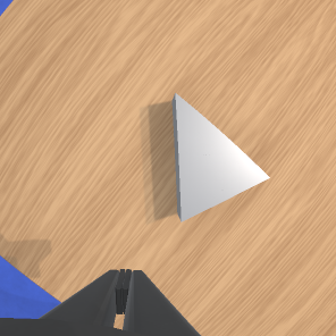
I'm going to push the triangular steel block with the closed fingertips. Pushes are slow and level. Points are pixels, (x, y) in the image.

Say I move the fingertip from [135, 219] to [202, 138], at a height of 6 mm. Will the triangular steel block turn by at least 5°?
Yes.
